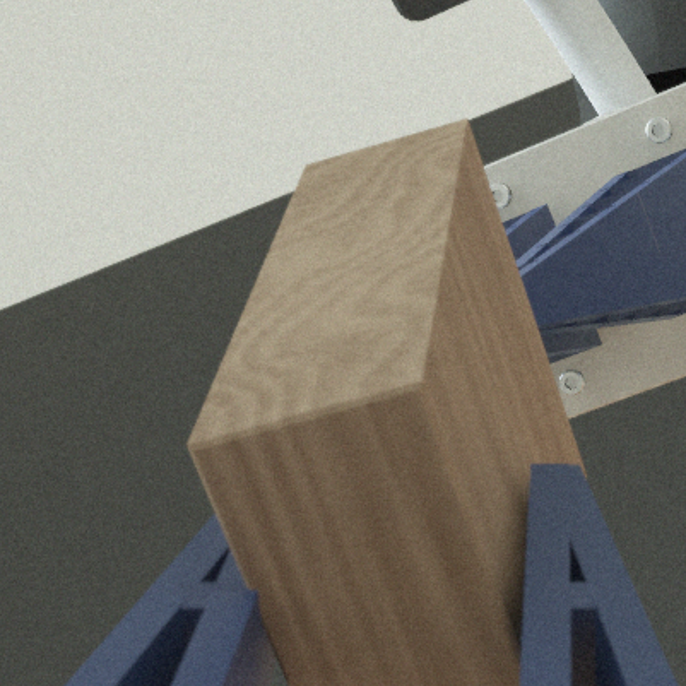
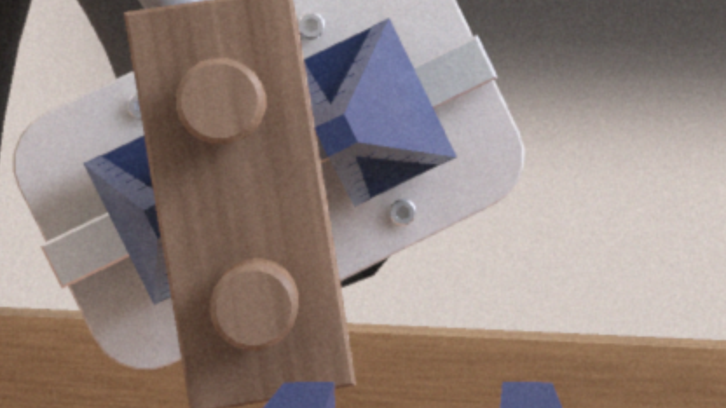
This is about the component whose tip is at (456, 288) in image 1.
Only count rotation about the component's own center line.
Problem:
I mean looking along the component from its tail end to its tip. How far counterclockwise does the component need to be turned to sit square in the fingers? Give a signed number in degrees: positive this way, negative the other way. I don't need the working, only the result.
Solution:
-17
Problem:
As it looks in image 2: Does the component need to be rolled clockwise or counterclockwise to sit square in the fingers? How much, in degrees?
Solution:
counterclockwise, 17°
